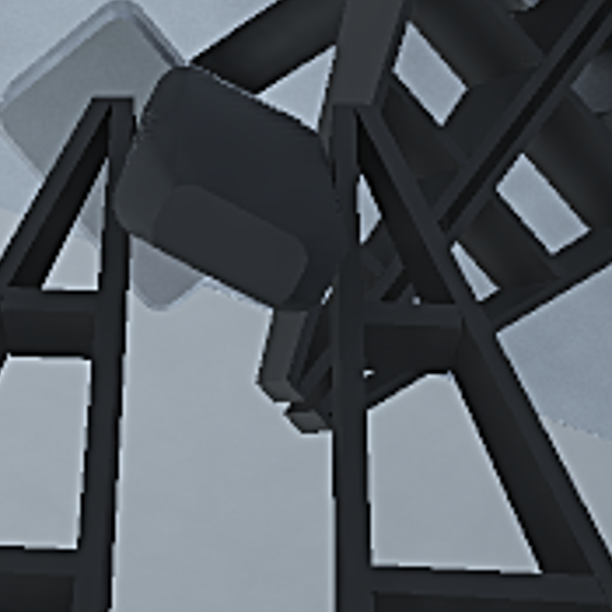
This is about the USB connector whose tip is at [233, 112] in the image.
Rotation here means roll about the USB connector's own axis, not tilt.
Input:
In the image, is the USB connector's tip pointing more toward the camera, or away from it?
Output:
away

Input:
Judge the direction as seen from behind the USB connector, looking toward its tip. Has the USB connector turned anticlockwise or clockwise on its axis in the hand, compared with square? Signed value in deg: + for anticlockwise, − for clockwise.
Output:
-26

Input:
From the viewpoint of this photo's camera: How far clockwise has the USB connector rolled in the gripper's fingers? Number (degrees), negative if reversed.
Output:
26

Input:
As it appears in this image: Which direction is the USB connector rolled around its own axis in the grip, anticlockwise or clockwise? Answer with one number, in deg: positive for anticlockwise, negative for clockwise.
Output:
-26

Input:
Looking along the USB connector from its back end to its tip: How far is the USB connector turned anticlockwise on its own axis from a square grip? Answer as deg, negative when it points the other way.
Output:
-26
